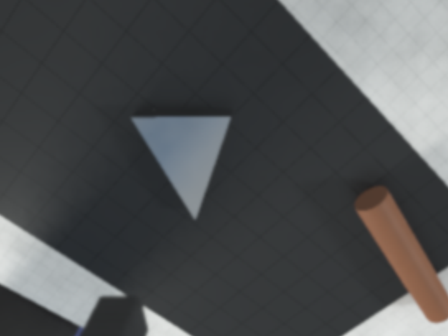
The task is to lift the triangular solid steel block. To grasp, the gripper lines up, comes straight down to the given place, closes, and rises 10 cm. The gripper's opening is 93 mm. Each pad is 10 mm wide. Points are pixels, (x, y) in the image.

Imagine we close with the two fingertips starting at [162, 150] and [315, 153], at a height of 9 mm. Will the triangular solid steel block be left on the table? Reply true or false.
true
